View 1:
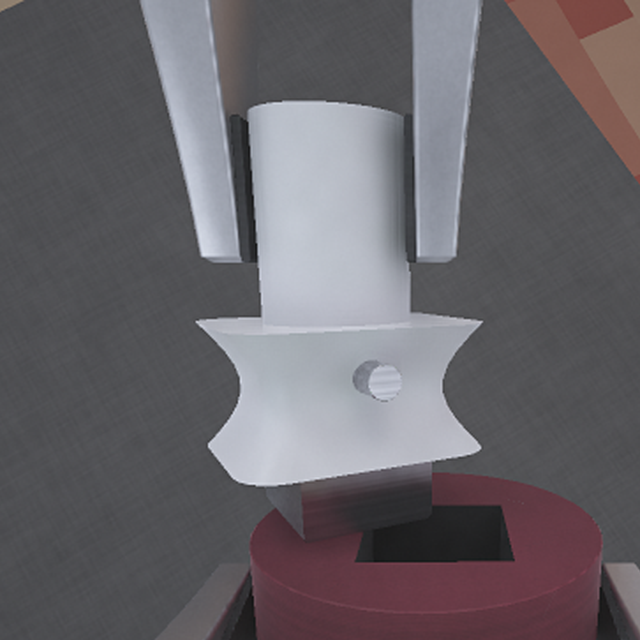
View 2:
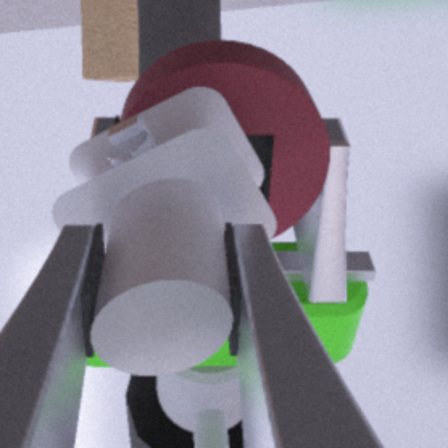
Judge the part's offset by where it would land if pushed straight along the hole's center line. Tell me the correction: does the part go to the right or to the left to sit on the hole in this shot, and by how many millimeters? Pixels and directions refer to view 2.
To the right, 17.3 millimeters

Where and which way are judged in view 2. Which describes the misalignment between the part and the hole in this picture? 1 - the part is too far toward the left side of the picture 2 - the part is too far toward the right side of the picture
1

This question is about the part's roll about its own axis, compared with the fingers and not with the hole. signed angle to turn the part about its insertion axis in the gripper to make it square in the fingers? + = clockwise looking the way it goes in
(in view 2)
+29.2°

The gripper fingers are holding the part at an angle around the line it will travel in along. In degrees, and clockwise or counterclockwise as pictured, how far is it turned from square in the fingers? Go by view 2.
29.2 degrees, counterclockwise

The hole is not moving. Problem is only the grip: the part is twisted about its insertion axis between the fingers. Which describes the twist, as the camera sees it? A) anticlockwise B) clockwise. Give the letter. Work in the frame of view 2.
A

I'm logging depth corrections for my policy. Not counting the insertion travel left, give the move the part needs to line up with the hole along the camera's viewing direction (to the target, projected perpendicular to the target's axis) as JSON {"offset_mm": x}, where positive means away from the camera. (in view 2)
{"offset_mm": 10.8}

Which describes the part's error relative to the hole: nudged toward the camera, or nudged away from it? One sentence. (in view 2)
It's nudged toward the camera.

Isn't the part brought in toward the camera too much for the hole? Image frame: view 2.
Yes

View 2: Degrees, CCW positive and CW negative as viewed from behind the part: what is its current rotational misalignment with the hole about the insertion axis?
29.2°

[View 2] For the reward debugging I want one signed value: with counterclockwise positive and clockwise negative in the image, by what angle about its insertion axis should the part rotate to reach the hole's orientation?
-29.2°

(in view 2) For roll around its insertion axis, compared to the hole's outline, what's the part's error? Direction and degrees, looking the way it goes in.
Counterclockwise 29.2°
